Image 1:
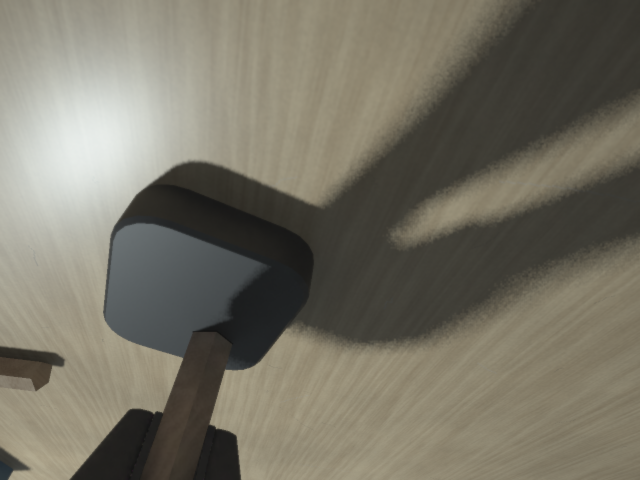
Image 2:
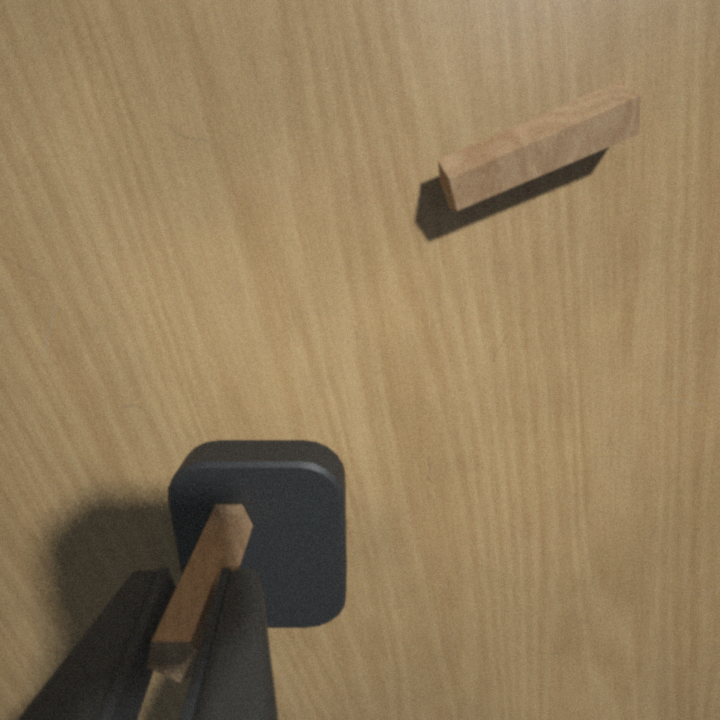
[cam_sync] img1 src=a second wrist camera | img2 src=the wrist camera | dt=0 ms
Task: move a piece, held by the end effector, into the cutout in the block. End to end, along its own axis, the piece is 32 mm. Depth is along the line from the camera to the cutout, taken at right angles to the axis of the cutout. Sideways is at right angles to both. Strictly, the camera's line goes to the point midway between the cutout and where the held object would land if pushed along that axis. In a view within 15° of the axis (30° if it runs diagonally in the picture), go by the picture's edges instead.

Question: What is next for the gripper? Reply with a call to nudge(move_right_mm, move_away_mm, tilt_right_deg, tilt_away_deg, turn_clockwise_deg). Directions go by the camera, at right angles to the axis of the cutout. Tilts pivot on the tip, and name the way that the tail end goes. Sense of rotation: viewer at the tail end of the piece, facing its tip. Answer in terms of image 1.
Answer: nudge(0.0, -0.1, 0, 0, 0)
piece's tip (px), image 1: (211, 341)
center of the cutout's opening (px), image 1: (211, 340)
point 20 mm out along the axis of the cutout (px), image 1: (181, 428)
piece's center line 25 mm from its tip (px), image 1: (173, 457)
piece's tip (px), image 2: (230, 519)
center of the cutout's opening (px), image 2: (231, 519)
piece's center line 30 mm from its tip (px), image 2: (179, 648)
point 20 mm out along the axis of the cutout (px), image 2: (201, 594)
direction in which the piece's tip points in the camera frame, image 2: [0.00, -0.35, 0.94]
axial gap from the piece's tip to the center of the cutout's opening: 0 mm
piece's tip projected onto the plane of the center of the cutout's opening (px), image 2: (231, 519)
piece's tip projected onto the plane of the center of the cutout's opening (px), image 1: (211, 340)
